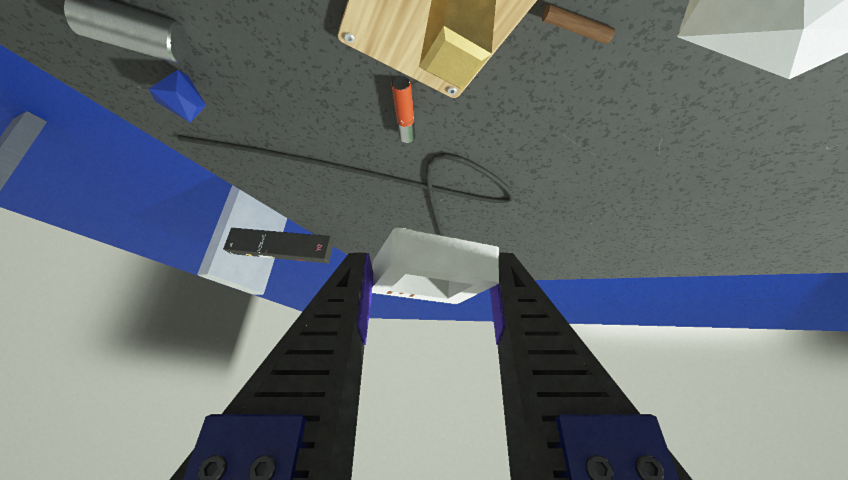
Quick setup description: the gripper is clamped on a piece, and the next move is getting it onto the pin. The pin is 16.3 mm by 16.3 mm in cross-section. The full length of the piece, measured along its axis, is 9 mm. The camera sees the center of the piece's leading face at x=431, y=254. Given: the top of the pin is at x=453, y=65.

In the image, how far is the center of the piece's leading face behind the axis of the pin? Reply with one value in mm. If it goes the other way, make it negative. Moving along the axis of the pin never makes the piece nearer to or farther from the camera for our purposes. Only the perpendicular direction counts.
11.6
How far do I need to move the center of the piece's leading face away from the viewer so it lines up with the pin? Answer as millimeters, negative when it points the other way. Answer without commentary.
-11.6
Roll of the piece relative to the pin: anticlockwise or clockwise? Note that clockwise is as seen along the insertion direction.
anticlockwise
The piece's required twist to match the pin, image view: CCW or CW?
CW
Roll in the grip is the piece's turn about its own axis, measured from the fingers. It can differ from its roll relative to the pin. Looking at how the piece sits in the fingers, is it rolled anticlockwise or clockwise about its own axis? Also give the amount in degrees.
19° clockwise
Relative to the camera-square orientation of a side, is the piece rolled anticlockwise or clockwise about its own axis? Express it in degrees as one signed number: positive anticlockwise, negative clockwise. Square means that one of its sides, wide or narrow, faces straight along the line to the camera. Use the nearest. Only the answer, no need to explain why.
-18
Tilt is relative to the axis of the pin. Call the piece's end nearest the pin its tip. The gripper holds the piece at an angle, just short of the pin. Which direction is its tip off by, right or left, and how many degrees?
Left, 4 degrees
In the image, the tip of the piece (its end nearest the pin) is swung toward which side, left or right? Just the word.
left
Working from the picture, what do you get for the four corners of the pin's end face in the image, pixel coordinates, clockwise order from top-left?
x=445, y=40, x=481, y=60, x=459, y=87, x=426, y=70
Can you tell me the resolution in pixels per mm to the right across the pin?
3.3
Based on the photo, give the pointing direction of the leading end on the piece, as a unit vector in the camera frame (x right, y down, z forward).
[0.05, -0.93, 0.37]
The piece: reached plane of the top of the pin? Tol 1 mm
no
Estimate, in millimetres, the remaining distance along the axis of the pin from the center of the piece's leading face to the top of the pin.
57.2 mm
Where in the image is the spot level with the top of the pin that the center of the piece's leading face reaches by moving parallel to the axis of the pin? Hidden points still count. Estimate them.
x=452, y=95
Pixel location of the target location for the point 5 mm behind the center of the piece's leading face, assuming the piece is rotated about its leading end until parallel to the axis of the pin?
x=428, y=271
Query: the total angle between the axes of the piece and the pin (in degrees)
4
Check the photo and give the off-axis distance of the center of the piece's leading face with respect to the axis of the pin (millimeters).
11.6
